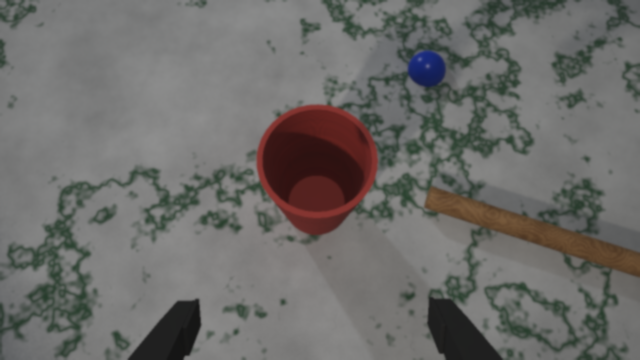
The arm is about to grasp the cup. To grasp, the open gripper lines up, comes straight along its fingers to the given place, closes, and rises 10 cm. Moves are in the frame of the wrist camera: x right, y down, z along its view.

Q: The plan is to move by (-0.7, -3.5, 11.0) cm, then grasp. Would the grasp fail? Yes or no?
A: Yes

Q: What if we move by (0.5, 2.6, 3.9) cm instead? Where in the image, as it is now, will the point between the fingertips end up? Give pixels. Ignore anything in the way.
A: (326, 343)

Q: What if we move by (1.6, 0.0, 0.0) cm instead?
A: (355, 311)

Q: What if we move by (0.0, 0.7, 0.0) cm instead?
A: (314, 330)

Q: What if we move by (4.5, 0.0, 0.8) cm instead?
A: (427, 305)
